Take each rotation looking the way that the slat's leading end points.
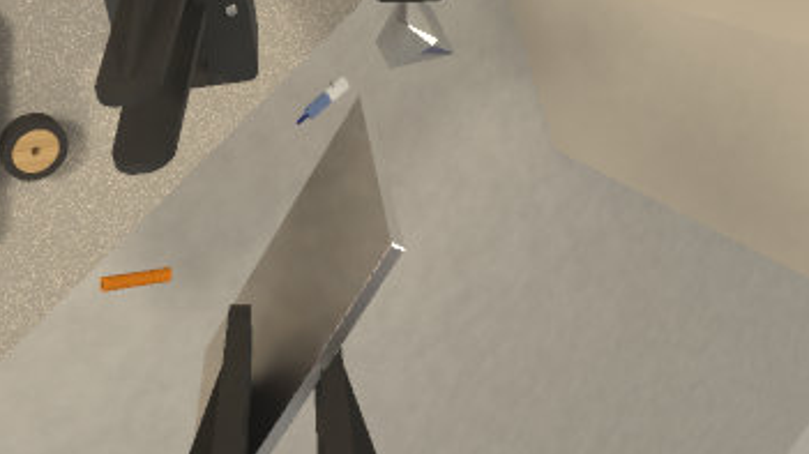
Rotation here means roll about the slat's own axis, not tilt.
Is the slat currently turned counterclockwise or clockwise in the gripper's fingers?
Clockwise

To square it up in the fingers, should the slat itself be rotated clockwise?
No
